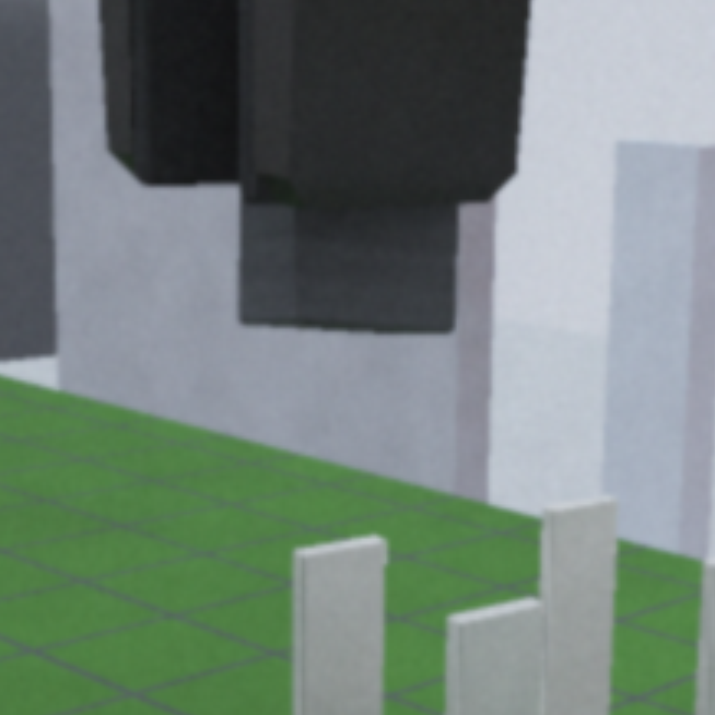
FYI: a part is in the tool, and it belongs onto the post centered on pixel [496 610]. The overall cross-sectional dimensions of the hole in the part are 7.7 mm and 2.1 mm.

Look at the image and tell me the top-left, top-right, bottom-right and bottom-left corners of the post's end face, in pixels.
(445, 616), (531, 598), (545, 603), (459, 623)
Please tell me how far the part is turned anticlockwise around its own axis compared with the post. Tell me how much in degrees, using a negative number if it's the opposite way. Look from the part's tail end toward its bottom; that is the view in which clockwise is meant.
0.8
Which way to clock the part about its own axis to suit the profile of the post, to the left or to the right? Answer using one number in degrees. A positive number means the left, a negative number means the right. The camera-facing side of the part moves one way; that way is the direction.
0.8
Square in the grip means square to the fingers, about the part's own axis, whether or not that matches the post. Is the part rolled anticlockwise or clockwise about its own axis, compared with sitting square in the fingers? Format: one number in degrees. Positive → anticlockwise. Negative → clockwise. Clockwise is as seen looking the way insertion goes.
-0.6
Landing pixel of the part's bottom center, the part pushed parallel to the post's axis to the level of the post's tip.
(345, 625)
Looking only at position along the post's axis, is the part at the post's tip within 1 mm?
No
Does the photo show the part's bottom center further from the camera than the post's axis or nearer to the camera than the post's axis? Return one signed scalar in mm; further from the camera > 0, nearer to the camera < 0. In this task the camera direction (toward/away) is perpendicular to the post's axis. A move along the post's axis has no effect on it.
-3
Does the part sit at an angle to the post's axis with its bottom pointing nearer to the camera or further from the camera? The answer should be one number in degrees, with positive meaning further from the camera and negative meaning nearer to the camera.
-11.6
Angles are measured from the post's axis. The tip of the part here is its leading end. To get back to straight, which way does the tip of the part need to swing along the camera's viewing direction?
Away from the camera
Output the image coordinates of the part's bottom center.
(348, 329)
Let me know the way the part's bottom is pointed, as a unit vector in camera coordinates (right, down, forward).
[-0.03, 1.00, 0.00]
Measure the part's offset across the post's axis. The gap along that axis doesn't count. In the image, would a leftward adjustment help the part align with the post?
No
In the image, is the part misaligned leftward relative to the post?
Yes
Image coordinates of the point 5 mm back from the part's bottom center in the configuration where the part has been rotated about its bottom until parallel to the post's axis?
(349, 247)
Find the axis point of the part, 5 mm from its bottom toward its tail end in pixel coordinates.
(350, 247)
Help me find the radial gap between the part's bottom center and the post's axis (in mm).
10 mm
